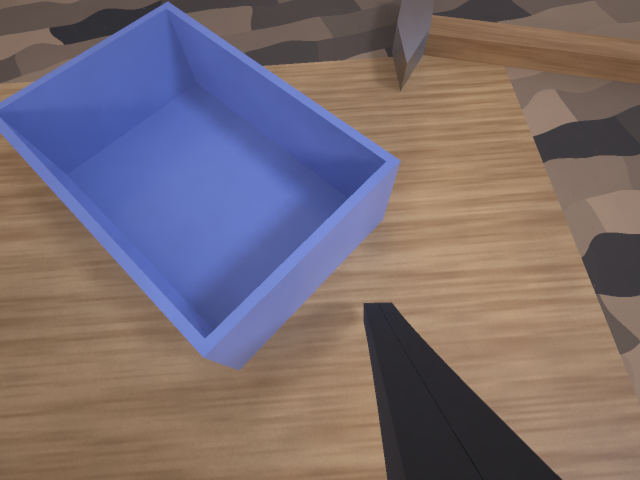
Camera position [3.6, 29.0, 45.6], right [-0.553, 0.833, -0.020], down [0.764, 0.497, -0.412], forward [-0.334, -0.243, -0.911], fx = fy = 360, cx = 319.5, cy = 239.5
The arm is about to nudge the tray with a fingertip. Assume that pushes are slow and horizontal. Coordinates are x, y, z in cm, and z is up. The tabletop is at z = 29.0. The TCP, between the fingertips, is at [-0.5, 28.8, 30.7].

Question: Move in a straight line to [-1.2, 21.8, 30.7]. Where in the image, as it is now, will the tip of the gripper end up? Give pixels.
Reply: [254, 217]

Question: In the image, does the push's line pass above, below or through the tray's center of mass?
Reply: Through it

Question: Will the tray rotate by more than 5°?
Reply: No

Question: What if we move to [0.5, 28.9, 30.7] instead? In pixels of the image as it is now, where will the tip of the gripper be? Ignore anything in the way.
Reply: [367, 332]
